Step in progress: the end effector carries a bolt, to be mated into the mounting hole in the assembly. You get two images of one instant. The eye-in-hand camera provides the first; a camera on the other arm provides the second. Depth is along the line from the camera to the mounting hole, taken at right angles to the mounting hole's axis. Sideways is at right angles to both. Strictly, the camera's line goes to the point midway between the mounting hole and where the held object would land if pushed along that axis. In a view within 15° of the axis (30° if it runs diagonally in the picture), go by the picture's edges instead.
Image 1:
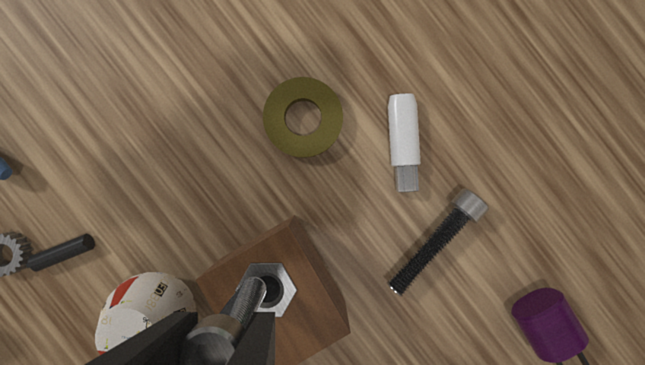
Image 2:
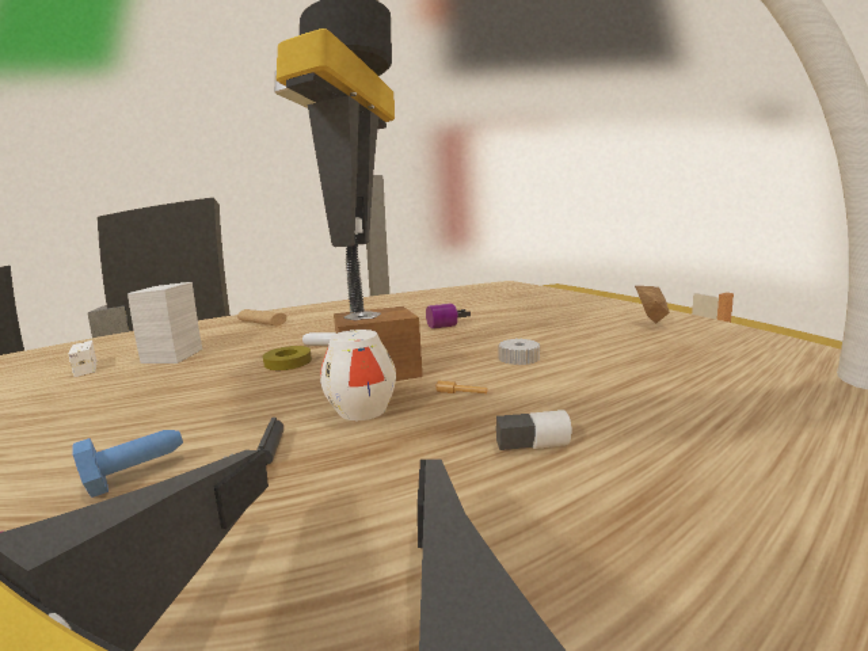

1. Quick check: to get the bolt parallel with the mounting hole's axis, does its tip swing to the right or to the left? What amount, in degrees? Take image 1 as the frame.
Left, 1°

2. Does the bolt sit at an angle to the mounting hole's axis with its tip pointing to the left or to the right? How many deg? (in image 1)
Right, 1°

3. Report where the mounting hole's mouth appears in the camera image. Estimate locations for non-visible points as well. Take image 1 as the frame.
x=266, y=290

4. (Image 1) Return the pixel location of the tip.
x=254, y=289

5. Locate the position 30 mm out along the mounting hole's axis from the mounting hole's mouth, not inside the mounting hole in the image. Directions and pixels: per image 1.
x=255, y=313

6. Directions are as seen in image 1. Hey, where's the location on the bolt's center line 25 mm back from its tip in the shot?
x=242, y=307

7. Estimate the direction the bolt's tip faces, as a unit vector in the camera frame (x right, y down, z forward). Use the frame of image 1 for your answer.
[0.00, 0.01, 1.00]

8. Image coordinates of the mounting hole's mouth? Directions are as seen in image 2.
x=362, y=314

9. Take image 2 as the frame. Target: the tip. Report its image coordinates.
x=357, y=312

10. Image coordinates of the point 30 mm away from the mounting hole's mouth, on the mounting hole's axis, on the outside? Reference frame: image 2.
x=359, y=276

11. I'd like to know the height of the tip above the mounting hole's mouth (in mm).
3.3 mm

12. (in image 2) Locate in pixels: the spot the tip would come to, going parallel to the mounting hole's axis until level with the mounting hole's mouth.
x=357, y=316

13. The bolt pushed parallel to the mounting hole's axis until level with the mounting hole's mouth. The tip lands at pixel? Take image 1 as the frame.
x=255, y=286
